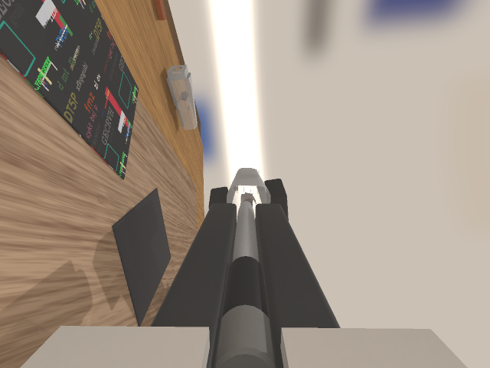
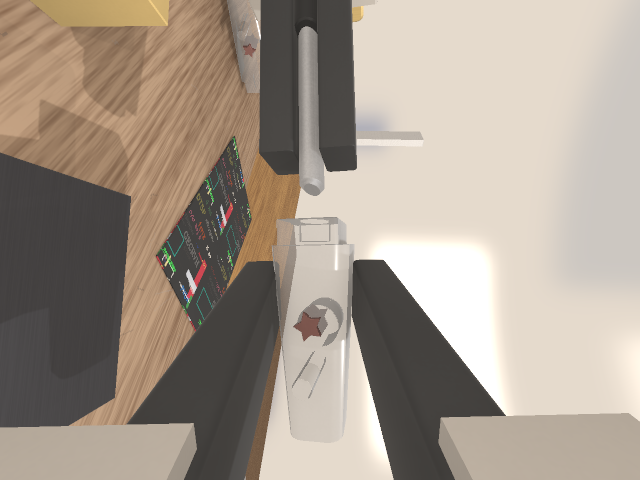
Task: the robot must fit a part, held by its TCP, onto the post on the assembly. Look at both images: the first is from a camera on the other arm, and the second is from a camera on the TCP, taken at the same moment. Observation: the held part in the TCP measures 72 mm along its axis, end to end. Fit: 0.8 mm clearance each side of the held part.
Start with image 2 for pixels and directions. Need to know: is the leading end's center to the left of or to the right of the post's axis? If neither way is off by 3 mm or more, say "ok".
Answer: ok
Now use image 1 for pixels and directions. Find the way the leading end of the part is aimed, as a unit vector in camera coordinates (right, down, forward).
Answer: [0.00, 0.32, -0.95]
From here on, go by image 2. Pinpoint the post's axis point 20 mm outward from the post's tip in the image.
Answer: (312, 243)
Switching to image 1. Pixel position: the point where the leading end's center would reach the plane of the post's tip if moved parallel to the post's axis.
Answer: (248, 222)
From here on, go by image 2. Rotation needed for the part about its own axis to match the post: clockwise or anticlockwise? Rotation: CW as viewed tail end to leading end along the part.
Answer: clockwise
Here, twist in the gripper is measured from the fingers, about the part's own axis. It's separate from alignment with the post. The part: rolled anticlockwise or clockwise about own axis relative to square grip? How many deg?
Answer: 11 degrees anticlockwise
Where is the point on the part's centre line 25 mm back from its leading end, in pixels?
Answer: (316, 291)
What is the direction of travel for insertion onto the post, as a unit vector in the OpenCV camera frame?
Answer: [-0.02, -0.99, 0.13]
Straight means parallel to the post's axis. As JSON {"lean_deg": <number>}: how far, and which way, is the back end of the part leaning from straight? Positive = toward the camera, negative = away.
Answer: {"lean_deg": -6}
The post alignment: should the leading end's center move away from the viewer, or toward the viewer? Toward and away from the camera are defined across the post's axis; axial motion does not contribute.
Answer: away
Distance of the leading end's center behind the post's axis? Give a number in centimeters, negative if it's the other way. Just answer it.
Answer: -0.3
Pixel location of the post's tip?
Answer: (312, 190)
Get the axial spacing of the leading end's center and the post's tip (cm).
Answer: 1.3
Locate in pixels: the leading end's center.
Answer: (315, 221)
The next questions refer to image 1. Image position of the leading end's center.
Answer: (248, 214)
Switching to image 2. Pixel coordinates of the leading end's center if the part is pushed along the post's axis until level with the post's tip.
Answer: (314, 187)
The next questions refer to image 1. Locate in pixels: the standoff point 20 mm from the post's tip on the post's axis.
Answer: (246, 206)
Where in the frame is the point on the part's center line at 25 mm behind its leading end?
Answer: (247, 199)
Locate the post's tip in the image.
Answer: (245, 217)
